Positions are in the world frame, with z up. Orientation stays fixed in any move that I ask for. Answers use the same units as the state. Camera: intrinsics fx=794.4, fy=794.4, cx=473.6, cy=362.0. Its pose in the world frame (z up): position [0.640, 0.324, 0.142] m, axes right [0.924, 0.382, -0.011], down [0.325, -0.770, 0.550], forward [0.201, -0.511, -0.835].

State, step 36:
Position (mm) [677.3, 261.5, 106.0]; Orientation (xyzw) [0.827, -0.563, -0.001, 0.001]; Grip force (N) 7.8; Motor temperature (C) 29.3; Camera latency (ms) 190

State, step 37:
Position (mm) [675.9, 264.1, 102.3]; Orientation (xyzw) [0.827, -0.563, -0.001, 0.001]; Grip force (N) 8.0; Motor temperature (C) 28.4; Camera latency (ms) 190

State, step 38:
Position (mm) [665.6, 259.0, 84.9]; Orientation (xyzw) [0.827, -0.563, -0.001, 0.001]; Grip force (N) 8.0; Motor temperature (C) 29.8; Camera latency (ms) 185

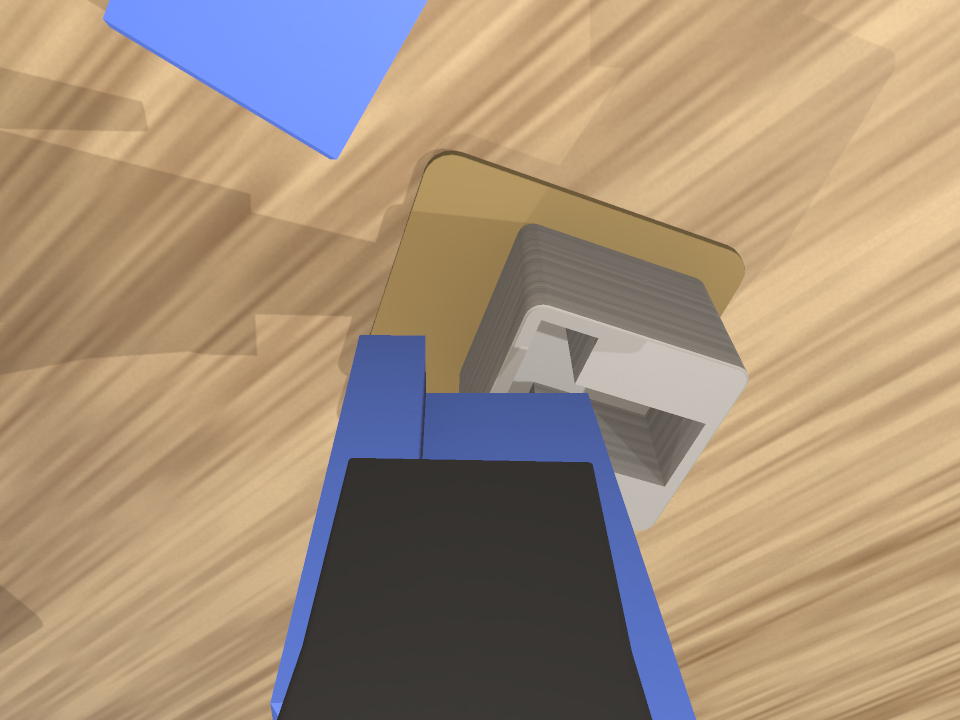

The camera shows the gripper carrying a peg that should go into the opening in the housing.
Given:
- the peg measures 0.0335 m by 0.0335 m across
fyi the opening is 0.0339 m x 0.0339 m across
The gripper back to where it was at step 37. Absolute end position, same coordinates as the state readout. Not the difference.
[675.9, 264.1, 102.3]
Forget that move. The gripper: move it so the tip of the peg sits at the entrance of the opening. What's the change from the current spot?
[22.1, 0.3, -11.3]
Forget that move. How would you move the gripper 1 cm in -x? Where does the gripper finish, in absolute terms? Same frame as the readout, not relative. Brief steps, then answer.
Now at [665.6, 259.0, 84.9]
Move by [-10.0, 0.0, 0.0]
x: 665.6 - 10.0 = 655.6
y: 259.0 + 0.0 = 259.0
z: 84.9 + 0.0 = 84.9
Final answer: [655.6, 259.0, 84.9]
